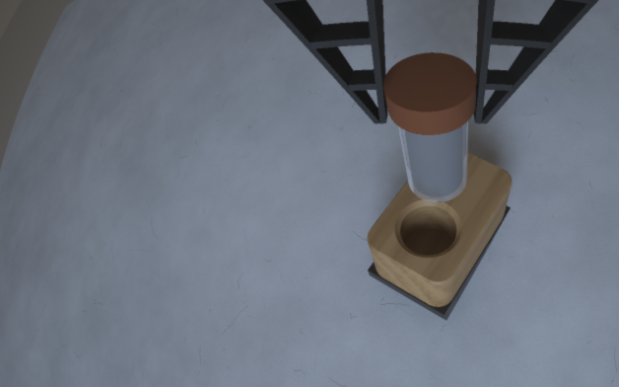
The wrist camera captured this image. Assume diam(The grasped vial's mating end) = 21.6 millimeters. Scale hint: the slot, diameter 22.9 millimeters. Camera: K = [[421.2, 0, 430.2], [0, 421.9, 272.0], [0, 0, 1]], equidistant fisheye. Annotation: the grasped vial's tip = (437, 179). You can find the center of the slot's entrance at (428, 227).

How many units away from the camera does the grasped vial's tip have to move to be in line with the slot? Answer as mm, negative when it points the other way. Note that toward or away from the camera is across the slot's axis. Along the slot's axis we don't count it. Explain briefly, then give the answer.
Tip at (437, 179), slot at (428, 227)
Gap along the axis ≈ 20.1 mm
Pushed straight in, it lands at (437, 208)
Its miss has a component of 19.2 px farther from the camera
Scale that way ≈ 2.13 px/mm
Offset = 19.2 / 2.13 = 9.0 mm
Answer: -9.0
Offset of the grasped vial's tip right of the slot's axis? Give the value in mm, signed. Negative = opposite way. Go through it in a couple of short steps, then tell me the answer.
Tip at (437, 179), slot at (428, 227)
Gap along the axis ≈ 20.1 mm
Pushed straight in, it lands at (437, 208)
Its miss has a component of 9.6 px right
Scale that way ≈ 2.47 px/mm
Offset = 9.6 / 2.47 = 3.9 mm
Answer: 3.9
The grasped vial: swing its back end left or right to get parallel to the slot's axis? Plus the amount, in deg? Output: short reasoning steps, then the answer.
Tip at (437, 179)
30 mm back along its center line: (433, 123)
If it were straight, that would be at (437, 123)
The difference has a component of 4.5 px left
At about 3.23 px/mm, that's 4.5 / 3.23 = 1.4 mm
Its back end leans asin(1.4 / 30) = 3° that way, so its tip points right
Answer: 3° right
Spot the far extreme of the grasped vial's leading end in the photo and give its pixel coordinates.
(437, 158)
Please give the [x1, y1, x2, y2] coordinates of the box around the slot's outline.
[399, 203, 456, 253]
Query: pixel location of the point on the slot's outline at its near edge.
(428, 253)
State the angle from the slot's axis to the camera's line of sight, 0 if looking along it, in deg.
29
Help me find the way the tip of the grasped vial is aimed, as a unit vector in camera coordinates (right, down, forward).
[0.06, 0.39, 0.92]
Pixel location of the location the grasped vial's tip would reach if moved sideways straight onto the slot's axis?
(427, 200)
